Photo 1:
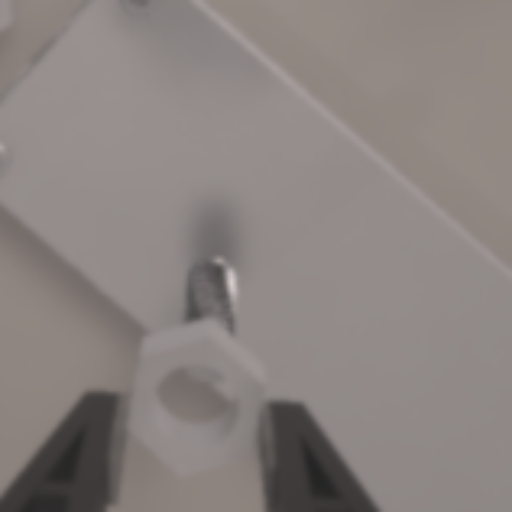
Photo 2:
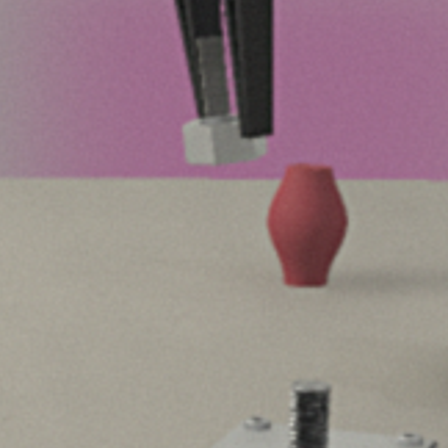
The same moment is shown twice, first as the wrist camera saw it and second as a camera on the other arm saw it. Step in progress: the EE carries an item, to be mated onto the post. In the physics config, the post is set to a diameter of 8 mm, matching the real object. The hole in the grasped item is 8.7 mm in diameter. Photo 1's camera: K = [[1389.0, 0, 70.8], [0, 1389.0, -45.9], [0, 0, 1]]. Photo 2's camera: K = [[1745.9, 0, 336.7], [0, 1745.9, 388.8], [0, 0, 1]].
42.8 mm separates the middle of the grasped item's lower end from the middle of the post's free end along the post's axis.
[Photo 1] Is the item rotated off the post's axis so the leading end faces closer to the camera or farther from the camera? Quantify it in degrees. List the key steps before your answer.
If it were straight, the item would be seen about 27° from end-on
It's seen about 20° from end-on
Its rear end leans 27 - 20 = 7° closer to the camera, so its leading end points farther from the camera
=> farther, 7°

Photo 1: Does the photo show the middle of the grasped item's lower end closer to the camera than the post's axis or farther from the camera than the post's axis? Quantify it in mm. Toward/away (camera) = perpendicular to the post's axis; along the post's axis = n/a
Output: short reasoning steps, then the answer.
Photo 1: leading end at (195, 383), post at (207, 358)
Photo 2: leading end at (227, 158), post at (310, 384)
Let g be the gap along the axis, d the offset away from photo 1's camera, and s the offset to the right in photo 1
s ≈ -1.2 mm
In photo 1 it looks 2.6 mm out along the axis: 0.45 g + 0.89 d + 0.01 s = 2.6
In photo 2 it looks 39.5 mm out along the axis: 0.97 g + 0.1 d + 0.22 s = 39.5
Solving: g = 42.9 mm, d = -18.8 mm
=> closer, 18.8 mm
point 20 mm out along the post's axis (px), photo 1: (202, 433)
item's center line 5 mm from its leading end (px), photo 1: (195, 400)
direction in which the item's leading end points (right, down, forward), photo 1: [0.10, -0.05, 0.99]
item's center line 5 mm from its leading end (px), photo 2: (224, 130)
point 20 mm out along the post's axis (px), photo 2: (315, 279)
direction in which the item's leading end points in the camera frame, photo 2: [0.09, 0.96, 0.28]
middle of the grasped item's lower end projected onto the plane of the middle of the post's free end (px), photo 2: (221, 391)
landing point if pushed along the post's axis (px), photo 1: (207, 232)

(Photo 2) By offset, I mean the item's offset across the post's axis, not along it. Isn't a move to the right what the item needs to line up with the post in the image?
Yes

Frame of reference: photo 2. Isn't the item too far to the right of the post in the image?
No

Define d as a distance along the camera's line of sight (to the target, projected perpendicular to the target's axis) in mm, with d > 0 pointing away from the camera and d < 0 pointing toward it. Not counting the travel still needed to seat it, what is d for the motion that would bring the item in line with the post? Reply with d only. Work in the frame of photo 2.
8.1
